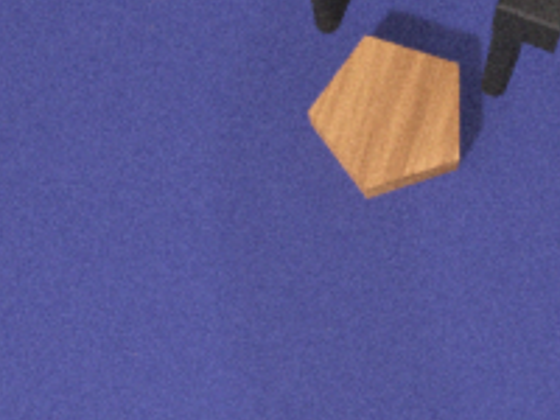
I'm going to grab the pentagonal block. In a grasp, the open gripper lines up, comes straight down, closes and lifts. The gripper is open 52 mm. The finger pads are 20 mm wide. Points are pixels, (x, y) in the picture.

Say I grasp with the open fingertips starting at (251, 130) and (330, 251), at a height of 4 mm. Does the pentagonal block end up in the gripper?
No.
